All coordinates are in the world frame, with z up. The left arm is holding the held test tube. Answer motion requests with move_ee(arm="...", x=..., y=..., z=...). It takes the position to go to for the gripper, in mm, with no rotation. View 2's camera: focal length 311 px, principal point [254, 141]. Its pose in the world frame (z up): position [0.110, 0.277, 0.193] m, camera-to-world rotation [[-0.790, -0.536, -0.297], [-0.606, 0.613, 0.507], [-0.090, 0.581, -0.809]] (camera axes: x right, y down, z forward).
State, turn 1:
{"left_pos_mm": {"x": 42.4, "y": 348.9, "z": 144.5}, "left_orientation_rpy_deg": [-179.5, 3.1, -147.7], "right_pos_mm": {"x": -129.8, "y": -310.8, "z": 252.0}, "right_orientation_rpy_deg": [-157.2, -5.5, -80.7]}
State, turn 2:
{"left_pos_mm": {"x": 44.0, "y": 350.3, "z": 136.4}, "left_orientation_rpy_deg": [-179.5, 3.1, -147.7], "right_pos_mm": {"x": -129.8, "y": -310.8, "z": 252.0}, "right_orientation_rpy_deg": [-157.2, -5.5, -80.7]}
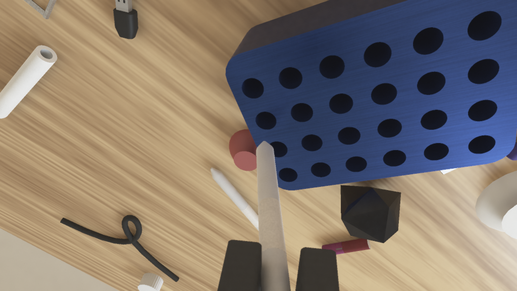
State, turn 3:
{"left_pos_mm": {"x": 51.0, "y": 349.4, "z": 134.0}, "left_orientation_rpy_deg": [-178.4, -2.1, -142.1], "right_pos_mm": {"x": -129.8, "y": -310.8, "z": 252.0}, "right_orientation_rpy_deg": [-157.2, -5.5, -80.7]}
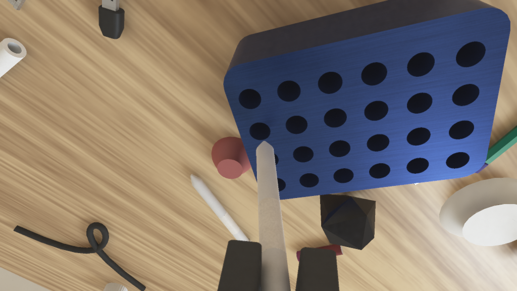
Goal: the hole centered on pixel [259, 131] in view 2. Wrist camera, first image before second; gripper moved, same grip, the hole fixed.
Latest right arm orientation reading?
[-157.2, -5.5, -80.7]
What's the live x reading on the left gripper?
51.0
